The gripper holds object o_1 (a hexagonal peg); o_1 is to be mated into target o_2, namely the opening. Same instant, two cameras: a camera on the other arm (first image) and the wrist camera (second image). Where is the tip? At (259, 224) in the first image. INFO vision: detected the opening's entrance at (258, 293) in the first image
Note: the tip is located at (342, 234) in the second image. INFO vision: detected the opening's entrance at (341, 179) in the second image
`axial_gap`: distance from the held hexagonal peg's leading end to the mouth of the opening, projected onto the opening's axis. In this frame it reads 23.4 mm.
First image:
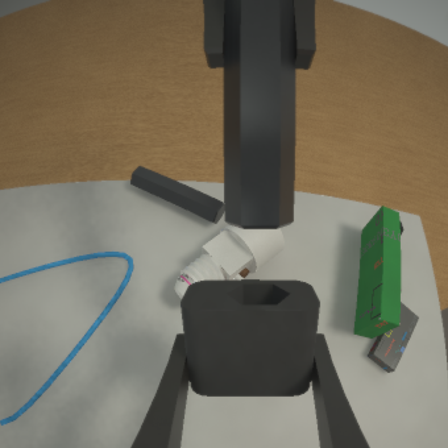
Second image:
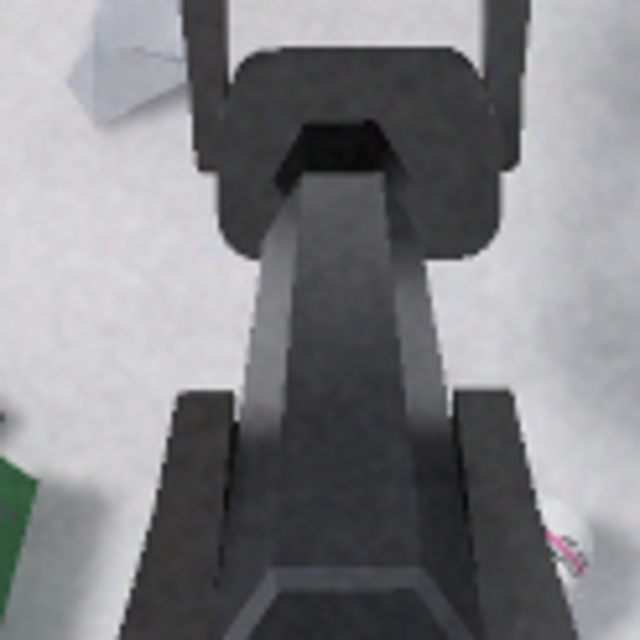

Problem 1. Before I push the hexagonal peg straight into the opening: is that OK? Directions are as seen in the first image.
Yes. It's lined up and straight, so push it straight in.
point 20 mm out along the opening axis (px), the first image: (259, 235)
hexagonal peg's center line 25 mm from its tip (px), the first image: (259, 145)
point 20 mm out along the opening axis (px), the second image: (342, 225)
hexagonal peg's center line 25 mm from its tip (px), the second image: (343, 312)
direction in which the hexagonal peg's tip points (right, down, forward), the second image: [0.00, -0.41, 0.91]
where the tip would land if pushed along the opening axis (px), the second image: (341, 179)
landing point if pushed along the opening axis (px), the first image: (258, 293)
